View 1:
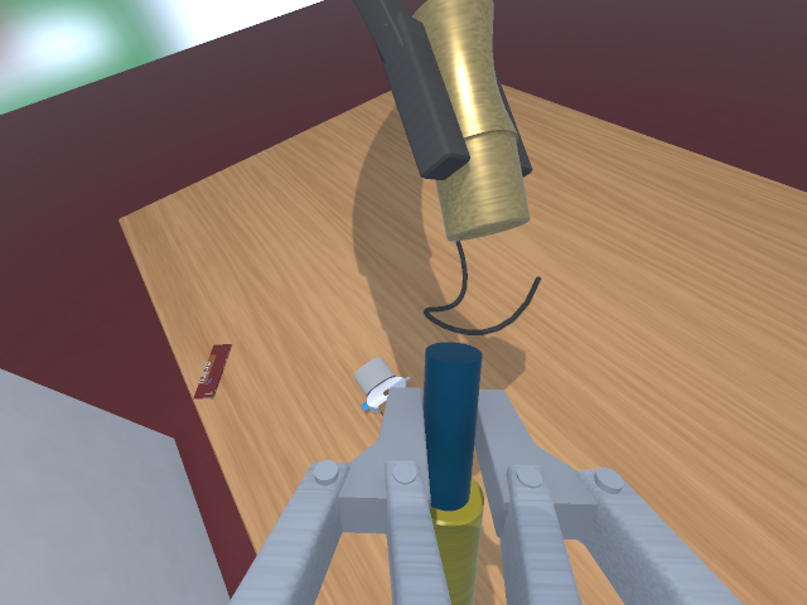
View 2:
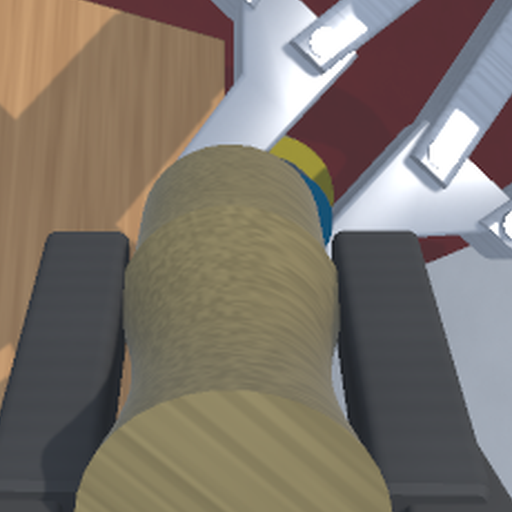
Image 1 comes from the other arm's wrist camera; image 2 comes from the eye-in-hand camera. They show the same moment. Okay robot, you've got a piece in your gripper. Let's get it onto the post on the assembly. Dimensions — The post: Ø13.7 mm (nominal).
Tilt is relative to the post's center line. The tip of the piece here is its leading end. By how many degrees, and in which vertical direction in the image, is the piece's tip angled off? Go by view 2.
18° up

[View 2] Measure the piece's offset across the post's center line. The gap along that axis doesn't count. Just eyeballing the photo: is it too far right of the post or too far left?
It's too far left.

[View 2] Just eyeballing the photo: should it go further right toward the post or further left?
It should go further right.

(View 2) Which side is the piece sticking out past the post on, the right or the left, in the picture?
left

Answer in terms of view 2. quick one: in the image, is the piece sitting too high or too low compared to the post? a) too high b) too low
a

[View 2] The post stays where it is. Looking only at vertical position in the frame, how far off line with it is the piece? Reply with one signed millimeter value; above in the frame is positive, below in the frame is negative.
+2 mm

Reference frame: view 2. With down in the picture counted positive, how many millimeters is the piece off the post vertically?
-2 mm
